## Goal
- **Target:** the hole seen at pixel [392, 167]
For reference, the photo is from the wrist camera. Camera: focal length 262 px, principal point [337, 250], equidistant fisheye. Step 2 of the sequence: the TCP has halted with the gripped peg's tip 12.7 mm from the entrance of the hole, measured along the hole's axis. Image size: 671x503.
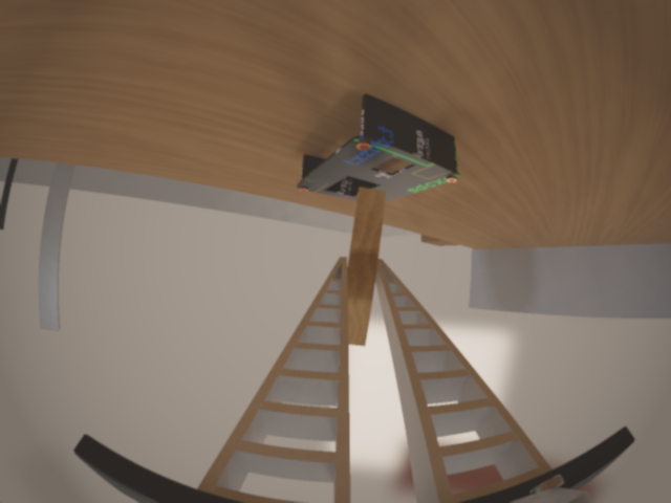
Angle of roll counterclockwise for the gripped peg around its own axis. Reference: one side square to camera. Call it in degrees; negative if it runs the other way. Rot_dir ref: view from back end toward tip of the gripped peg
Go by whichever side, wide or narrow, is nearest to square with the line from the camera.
-5

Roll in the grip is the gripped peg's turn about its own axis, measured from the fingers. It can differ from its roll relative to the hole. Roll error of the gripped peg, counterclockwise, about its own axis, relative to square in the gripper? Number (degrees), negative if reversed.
0

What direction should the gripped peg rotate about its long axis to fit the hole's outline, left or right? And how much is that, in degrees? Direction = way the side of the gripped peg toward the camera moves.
Right, 27°

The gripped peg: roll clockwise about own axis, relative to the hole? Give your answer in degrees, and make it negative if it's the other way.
-27

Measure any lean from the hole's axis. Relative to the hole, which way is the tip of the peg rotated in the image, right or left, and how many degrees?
Right, 4 degrees

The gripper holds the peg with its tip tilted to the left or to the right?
The tip is tilted to the right.

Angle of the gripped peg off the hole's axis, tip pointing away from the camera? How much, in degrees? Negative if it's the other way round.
3

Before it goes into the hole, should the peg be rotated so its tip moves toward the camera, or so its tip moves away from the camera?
It should be rotated so its tip moves toward the camera.

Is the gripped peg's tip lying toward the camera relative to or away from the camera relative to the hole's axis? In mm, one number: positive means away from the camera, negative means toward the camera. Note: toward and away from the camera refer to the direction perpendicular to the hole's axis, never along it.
12.2

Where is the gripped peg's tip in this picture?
[370, 195]

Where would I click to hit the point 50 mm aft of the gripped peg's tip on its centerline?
[358, 284]

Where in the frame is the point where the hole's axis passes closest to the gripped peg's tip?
[392, 189]

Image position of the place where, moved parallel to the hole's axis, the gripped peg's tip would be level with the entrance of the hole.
[371, 174]
